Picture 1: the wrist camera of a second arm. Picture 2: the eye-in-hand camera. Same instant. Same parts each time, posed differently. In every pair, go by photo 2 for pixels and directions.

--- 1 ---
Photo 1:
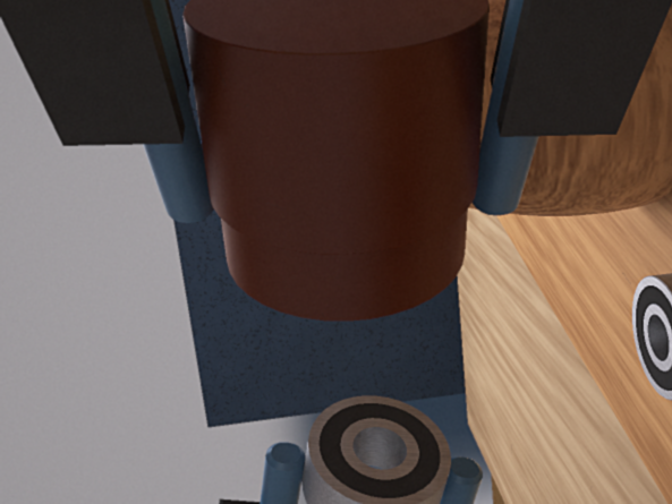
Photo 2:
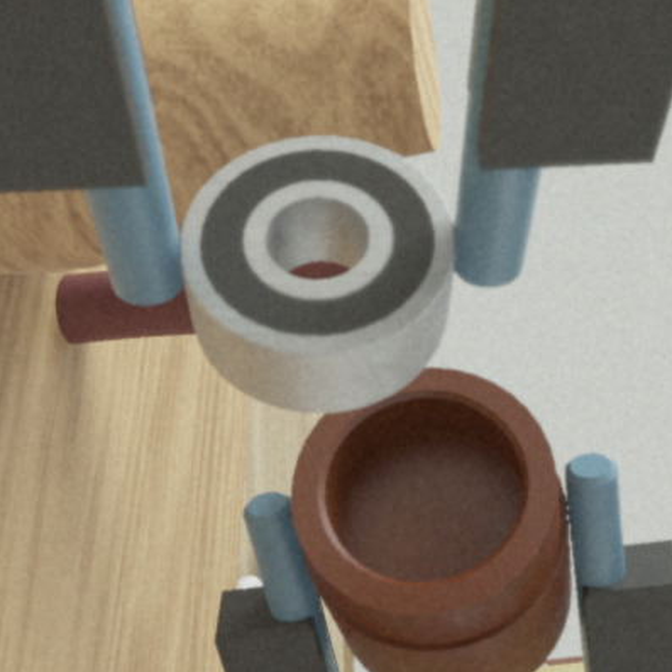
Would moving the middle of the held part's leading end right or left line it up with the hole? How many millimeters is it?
right, 6.3 mm
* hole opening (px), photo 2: (421,482)

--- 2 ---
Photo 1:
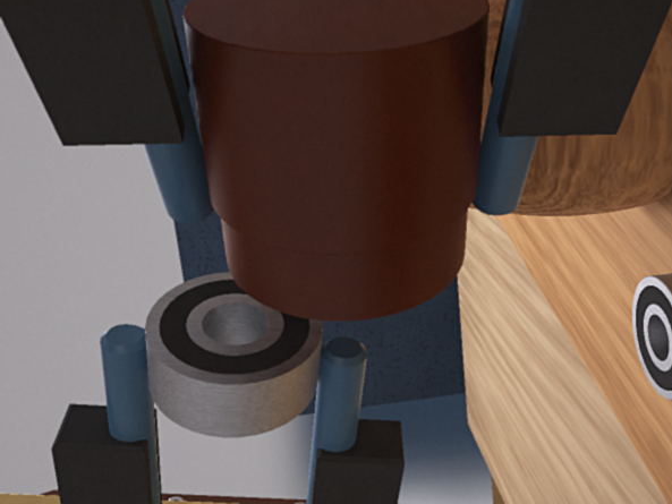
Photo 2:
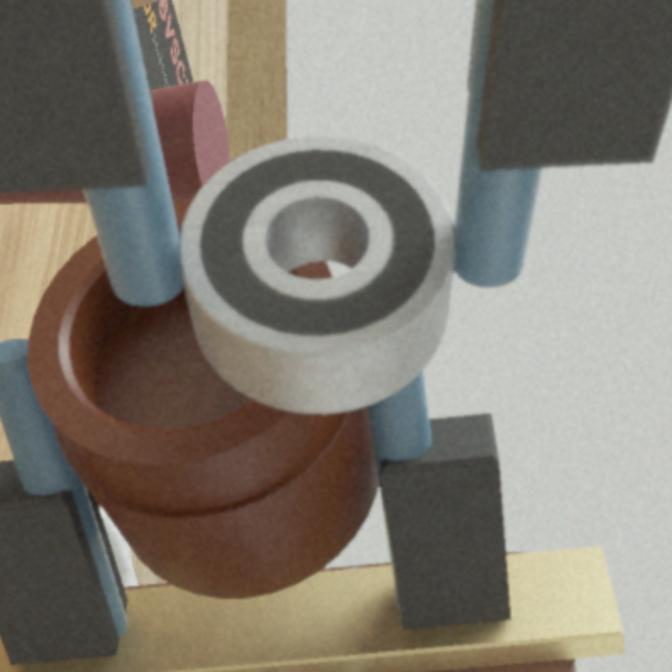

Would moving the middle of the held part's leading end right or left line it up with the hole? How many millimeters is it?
left, 20.1 mm
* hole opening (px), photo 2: (181,321)
